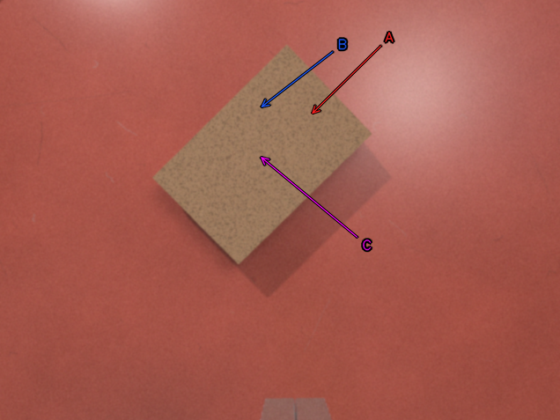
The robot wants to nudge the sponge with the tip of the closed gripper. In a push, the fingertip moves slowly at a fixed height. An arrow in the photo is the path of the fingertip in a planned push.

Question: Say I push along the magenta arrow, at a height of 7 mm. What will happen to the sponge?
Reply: It slides along with almost no turn.
